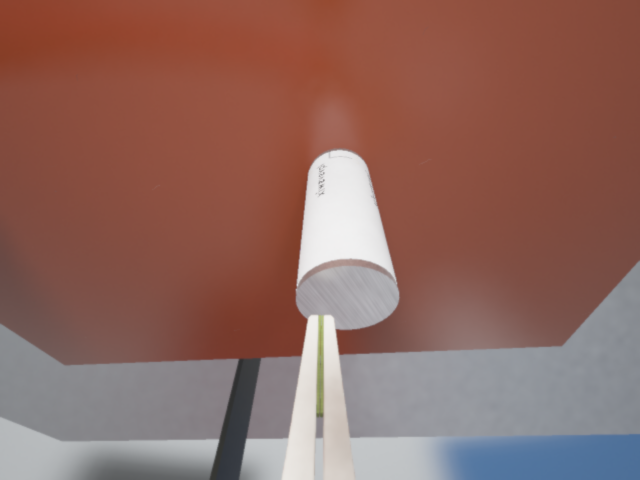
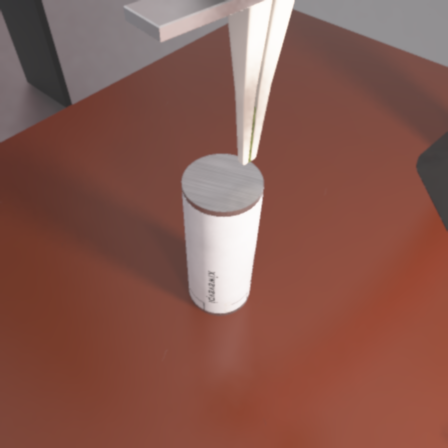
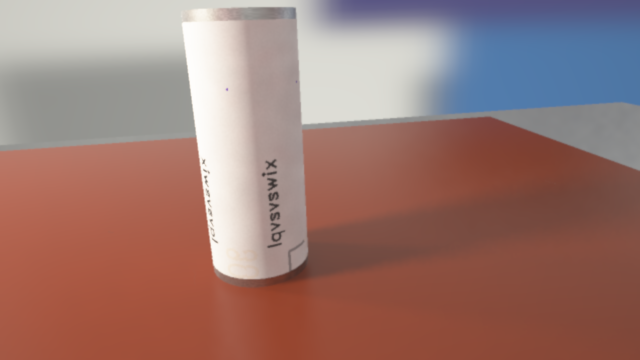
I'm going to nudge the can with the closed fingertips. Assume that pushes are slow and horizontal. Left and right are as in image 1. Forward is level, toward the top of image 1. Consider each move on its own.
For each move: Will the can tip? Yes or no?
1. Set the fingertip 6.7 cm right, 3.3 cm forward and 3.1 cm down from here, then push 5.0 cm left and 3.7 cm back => Yes
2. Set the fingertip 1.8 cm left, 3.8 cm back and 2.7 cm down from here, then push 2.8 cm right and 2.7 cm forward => Yes
